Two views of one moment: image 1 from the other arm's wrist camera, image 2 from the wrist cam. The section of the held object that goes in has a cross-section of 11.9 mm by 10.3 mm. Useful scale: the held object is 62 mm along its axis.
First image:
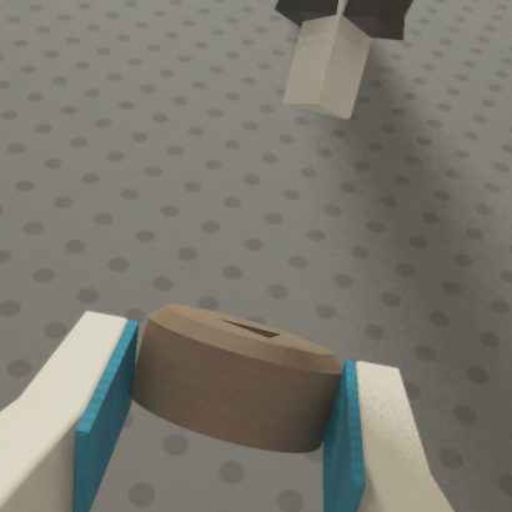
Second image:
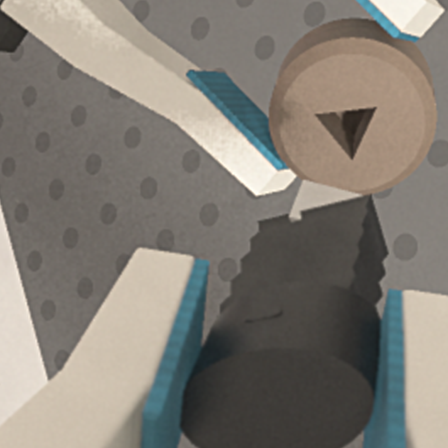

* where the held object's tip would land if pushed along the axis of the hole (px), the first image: (252, 330)
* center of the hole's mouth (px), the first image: (255, 330)

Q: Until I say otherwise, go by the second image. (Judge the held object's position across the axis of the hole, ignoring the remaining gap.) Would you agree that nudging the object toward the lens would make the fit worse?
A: Yes

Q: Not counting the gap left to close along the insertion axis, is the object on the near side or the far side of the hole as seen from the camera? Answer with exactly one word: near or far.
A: near

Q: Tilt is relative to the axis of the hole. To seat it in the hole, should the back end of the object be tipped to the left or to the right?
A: right

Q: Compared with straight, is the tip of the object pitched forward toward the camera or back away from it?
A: The tip is pitched back away from the camera.

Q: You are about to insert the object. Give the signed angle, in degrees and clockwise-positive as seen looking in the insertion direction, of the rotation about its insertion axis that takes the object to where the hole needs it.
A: -21°

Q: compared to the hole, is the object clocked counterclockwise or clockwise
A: clockwise
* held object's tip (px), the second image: (332, 205)
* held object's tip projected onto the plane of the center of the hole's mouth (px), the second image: (342, 119)
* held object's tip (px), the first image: (316, 109)
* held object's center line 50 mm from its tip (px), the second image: (288, 357)
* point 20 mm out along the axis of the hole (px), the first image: (287, 218)
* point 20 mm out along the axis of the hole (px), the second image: (343, 168)
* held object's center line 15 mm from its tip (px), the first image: (341, 15)
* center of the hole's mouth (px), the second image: (347, 127)

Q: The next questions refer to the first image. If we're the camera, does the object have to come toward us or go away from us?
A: away from us
